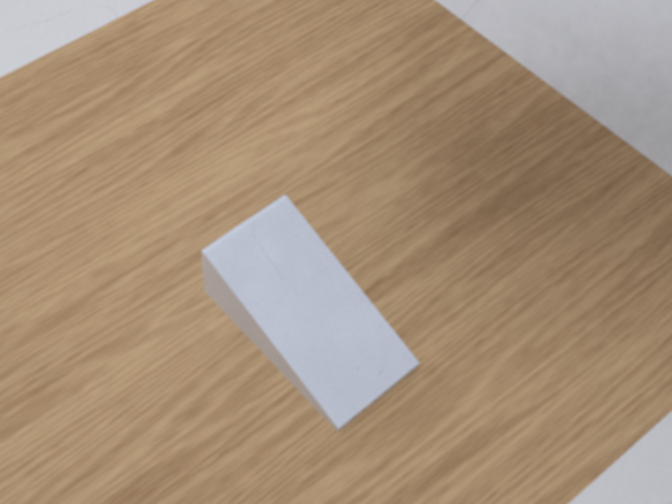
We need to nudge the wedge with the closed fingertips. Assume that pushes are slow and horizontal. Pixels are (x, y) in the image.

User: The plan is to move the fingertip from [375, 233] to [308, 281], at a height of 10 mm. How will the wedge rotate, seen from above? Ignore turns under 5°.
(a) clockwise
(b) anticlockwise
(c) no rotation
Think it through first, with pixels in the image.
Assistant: In the image, it goes mostly left.
The center of mass is at [291, 296].
The push's line passes through the center of mass.
Pushing left, through the center of mass, slides it with almost no turn.
Answer: c
